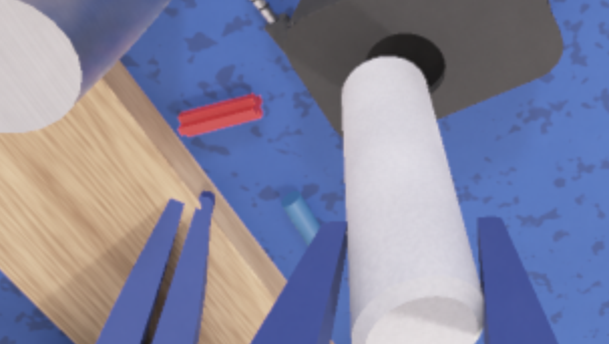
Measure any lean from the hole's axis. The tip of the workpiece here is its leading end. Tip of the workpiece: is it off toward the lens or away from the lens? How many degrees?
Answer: Away from the lens, 2°
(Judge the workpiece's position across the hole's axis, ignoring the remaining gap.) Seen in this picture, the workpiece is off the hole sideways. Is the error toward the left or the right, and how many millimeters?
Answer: Toward the left, 5 mm
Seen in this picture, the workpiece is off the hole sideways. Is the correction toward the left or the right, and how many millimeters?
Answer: Toward the right, 5 mm
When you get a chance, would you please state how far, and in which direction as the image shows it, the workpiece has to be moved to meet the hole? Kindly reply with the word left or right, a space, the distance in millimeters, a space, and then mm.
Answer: right 5 mm
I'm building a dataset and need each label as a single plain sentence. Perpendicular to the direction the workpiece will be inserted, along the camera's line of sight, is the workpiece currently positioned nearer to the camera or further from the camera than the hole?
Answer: It is positioned further from the camera.
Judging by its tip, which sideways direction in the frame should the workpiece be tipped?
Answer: Right
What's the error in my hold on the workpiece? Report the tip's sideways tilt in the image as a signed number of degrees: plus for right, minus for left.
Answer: -10°
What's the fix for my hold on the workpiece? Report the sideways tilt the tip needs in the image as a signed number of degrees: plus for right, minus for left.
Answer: 10°
